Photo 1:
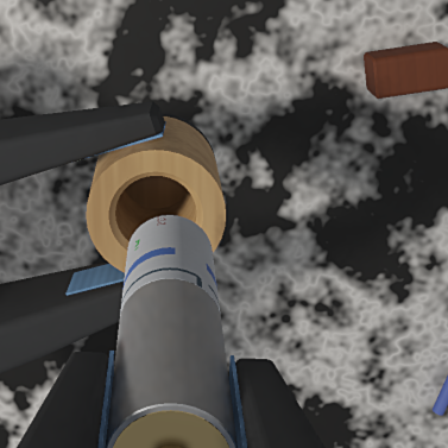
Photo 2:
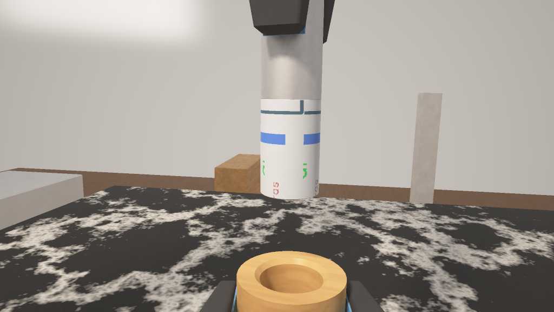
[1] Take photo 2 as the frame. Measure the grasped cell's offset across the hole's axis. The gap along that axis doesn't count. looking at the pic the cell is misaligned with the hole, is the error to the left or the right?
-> to the left

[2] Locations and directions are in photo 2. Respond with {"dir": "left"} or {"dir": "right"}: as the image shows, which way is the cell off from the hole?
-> {"dir": "left"}

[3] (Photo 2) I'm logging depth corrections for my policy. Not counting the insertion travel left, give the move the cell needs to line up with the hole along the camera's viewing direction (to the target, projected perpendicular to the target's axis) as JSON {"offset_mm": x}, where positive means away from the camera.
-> {"offset_mm": -3.6}

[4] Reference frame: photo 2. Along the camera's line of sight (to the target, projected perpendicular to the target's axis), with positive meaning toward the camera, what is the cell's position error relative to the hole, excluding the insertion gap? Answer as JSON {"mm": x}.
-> {"mm": -3.6}

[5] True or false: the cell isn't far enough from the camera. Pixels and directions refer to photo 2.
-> False
